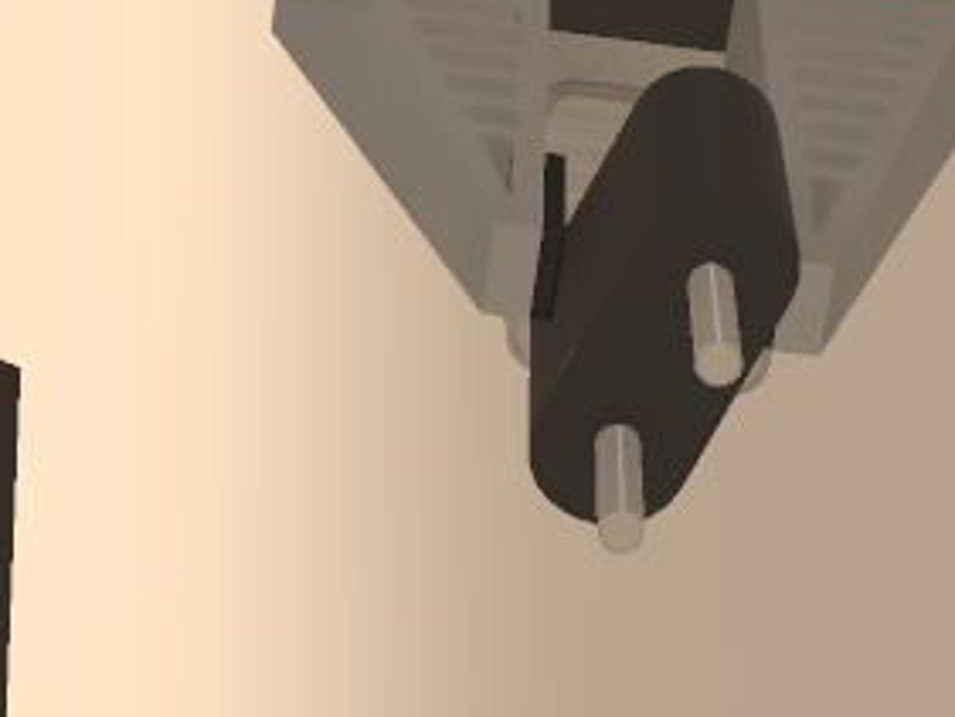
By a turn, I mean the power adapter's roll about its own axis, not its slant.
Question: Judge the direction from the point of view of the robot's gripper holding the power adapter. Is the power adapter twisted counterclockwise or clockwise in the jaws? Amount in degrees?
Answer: counterclockwise, 20°

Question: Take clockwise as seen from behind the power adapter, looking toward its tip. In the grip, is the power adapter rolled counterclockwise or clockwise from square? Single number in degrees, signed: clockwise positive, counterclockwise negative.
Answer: -20

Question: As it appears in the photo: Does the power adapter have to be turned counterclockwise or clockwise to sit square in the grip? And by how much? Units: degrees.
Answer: counterclockwise, 20°
